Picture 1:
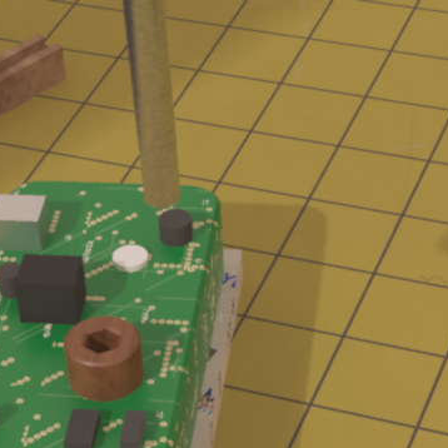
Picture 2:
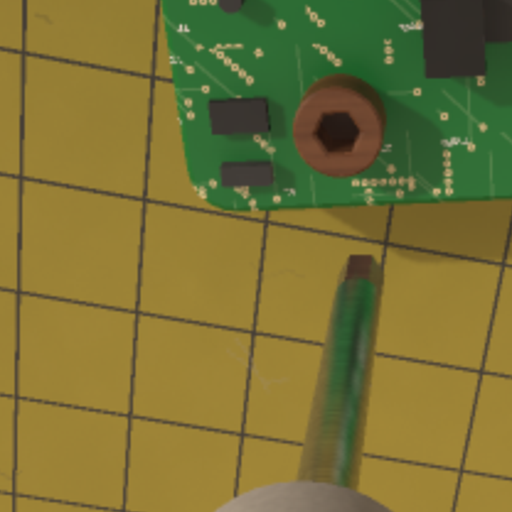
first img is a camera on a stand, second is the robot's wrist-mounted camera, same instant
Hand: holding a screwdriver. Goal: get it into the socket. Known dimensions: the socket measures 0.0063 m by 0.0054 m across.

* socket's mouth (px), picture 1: (101, 339)
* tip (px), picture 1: (162, 199)
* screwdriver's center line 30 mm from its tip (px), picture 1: (145, 24)
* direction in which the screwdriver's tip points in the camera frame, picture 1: [0.08, 0.73, 0.67]
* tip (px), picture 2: (362, 273)
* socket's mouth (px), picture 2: (337, 133)
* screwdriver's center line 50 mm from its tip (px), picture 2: (334, 443)
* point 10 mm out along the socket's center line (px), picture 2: (331, 154)
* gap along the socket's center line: 25.2 mm
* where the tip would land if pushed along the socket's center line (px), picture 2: (374, 210)
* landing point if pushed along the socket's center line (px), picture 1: (172, 326)
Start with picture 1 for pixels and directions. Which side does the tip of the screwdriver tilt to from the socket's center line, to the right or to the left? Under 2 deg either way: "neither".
neither
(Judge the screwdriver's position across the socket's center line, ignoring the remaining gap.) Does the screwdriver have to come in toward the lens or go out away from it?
in
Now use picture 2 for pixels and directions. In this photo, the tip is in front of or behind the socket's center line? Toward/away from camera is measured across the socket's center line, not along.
behind
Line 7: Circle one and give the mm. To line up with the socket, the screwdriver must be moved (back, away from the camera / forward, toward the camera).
Forward, toward the camera, 9.1 mm
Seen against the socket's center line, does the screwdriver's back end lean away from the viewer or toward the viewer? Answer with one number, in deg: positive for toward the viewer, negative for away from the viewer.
1
